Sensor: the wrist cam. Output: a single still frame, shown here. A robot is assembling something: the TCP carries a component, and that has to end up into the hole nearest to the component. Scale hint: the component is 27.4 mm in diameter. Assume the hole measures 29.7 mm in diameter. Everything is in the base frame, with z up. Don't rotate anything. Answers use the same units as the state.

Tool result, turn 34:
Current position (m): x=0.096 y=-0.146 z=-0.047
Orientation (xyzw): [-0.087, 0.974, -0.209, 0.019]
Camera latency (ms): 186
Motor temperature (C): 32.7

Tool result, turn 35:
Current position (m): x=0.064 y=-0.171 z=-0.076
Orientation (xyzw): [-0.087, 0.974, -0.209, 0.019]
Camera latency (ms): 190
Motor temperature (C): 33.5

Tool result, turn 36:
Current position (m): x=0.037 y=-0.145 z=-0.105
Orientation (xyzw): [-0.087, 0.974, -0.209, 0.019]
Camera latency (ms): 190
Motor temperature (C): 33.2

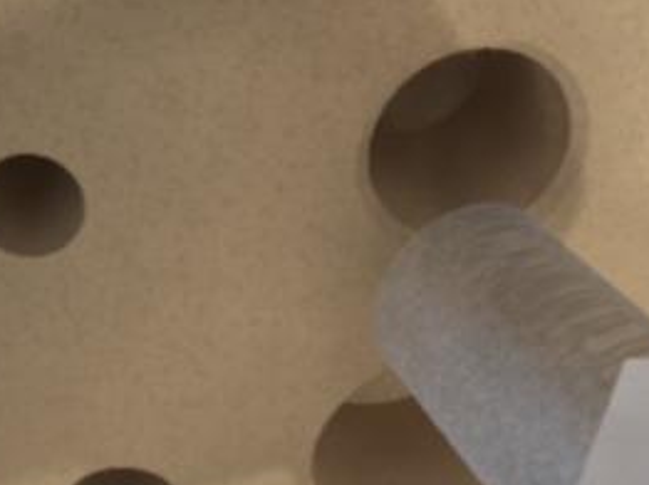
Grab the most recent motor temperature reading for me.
33.2 C

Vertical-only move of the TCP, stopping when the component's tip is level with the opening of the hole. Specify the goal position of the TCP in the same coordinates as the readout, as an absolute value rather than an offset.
x=0.037 y=-0.145 z=-0.113

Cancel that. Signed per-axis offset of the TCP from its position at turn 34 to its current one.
x=-0.059 y=0.001 z=-0.058
